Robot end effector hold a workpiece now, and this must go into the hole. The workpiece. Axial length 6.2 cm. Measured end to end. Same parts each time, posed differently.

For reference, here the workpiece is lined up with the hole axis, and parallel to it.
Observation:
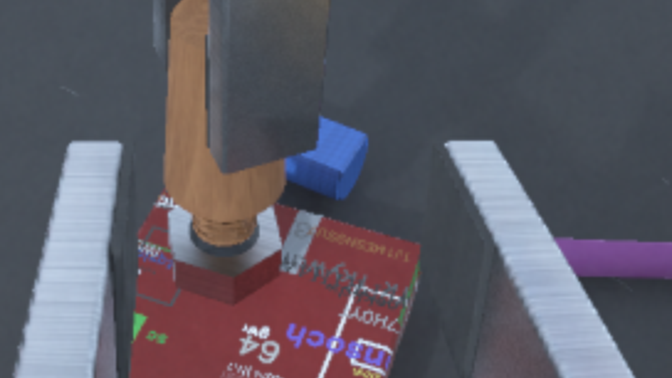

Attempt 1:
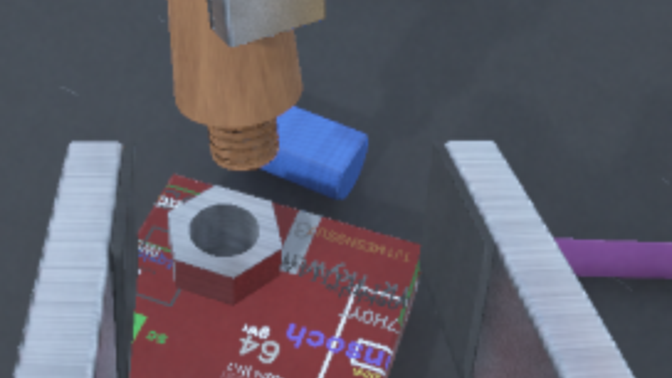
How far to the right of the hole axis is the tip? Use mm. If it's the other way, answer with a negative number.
+4.6
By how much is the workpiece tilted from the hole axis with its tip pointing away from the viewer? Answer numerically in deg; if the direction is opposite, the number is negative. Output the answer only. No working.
-8.7

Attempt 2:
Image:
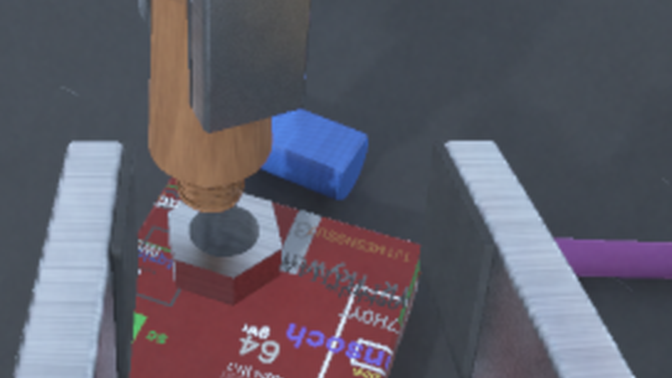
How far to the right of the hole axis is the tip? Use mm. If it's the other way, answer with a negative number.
-3.3
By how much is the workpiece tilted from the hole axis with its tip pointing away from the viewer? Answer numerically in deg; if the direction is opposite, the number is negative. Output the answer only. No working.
+0.3

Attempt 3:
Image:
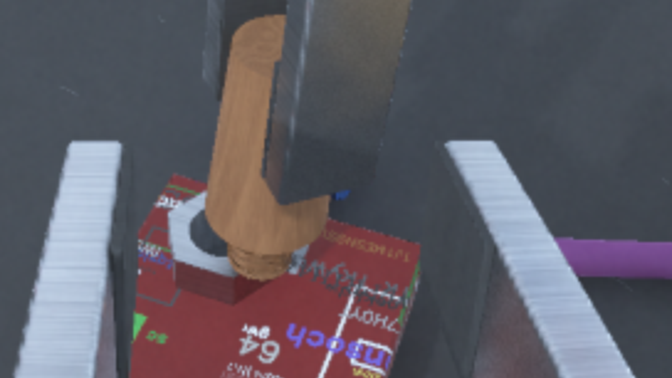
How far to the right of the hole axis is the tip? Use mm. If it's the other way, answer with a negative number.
+8.7
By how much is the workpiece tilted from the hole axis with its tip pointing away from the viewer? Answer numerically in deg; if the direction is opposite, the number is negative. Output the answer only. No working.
-2.5

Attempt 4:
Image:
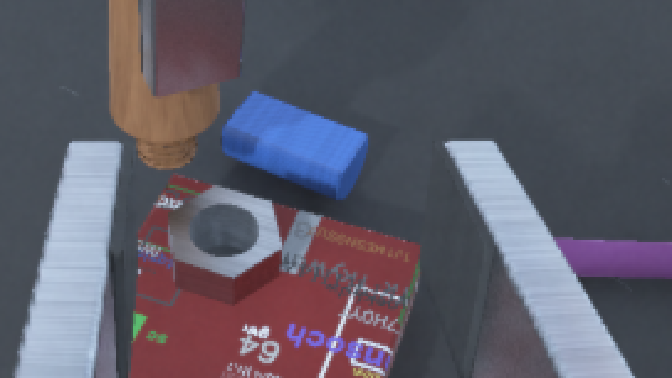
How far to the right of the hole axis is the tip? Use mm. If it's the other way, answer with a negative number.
-14.1
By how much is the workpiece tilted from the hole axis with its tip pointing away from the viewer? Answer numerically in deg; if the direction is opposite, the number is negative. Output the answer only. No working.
0.0

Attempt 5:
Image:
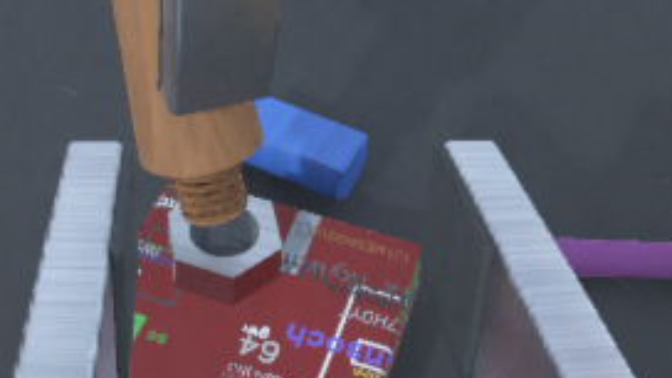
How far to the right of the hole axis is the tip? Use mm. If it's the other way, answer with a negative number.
-2.2
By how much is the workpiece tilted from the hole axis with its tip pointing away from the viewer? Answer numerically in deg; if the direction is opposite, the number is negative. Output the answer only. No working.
-17.7

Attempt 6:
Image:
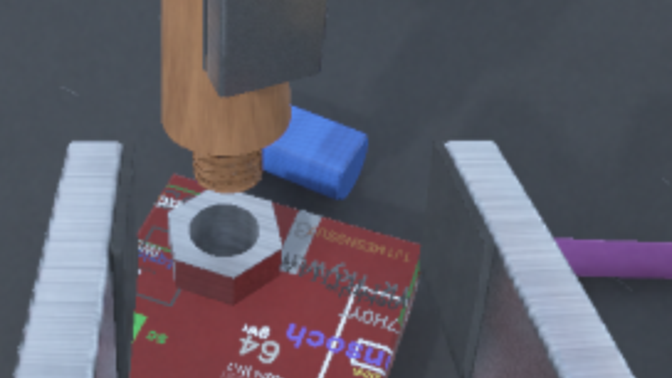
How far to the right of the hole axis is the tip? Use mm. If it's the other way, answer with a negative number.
+0.8
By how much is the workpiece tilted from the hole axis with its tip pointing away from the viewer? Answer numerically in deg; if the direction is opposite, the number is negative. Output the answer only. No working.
-5.2

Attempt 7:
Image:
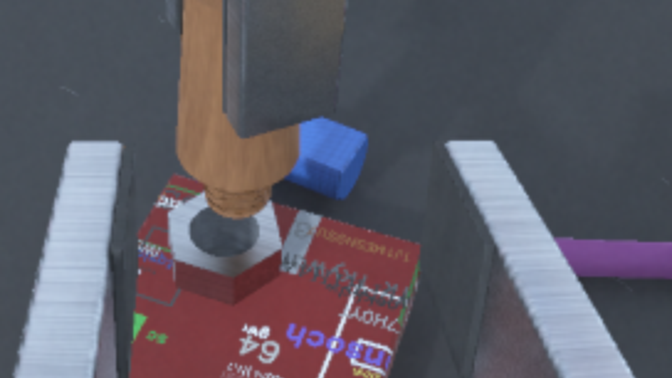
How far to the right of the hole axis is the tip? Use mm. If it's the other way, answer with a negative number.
+3.0
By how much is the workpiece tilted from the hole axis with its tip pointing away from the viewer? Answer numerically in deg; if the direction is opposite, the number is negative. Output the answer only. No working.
0.0
